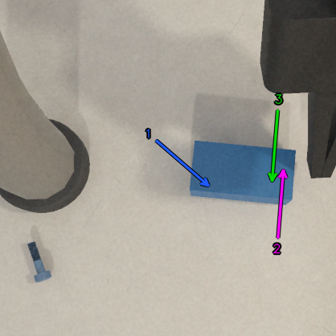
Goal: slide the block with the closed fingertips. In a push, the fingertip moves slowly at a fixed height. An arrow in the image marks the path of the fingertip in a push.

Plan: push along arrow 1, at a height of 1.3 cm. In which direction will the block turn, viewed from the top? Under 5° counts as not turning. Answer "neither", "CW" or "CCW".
CCW
